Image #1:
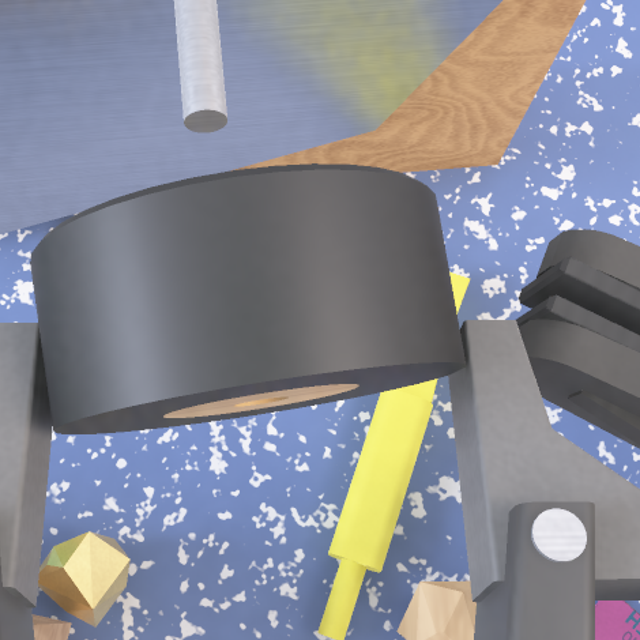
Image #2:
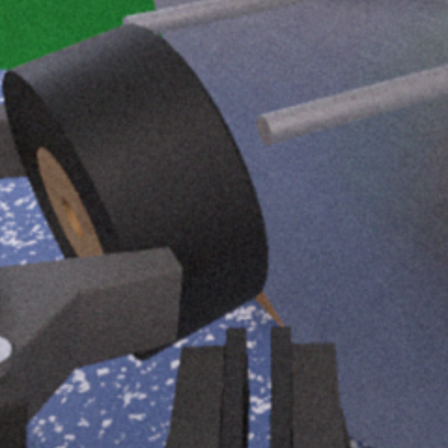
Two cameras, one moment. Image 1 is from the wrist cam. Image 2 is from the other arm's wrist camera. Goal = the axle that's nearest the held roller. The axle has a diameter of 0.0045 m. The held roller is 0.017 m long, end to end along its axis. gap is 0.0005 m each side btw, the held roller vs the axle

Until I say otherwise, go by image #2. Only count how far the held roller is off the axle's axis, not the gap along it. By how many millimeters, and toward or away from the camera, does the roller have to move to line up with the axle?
1.5 mm away from the camera.
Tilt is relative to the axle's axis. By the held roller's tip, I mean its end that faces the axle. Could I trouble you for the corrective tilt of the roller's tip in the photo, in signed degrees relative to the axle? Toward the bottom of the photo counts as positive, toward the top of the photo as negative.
+9.3°
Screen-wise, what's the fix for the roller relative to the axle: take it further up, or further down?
Take it further up on the screen.
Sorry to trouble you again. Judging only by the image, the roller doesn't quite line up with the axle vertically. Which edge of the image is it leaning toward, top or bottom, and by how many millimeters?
Bottom, 1.4 mm
